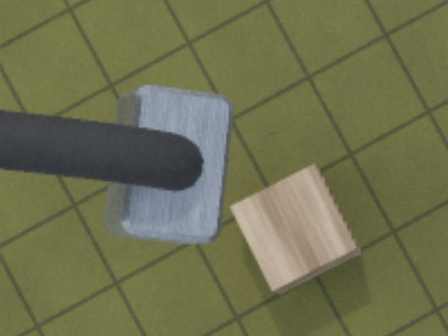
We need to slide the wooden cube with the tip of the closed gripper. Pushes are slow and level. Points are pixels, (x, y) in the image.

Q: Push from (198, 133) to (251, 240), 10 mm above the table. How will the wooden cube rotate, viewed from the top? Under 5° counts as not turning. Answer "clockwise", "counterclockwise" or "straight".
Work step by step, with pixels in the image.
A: In the image, it goes mostly down.
The center of mass is at (297, 230).
The push's line passes left of the center of mass.
Pushing down, left of the center of mass, turns it counterclockwise.
Answer: counterclockwise
